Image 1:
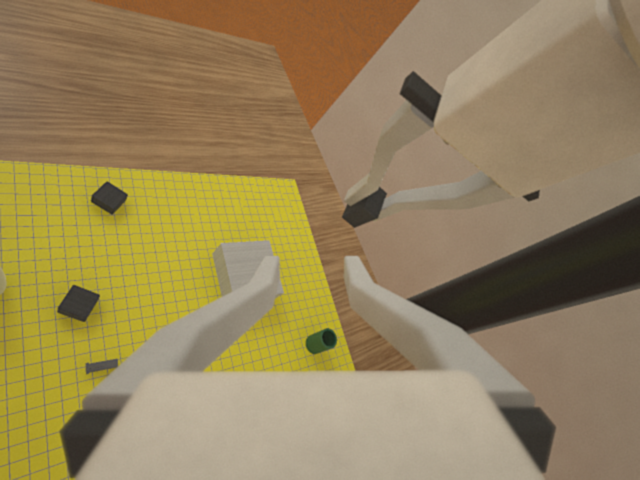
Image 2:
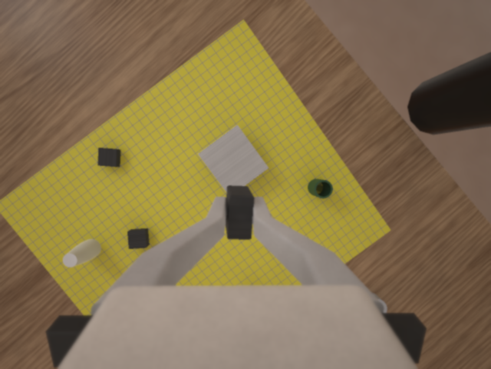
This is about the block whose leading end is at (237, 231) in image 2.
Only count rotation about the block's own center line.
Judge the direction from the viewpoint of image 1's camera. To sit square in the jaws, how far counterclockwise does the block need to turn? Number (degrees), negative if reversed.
6
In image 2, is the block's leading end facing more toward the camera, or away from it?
Away
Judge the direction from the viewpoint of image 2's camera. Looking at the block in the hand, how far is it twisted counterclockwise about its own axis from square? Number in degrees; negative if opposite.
6
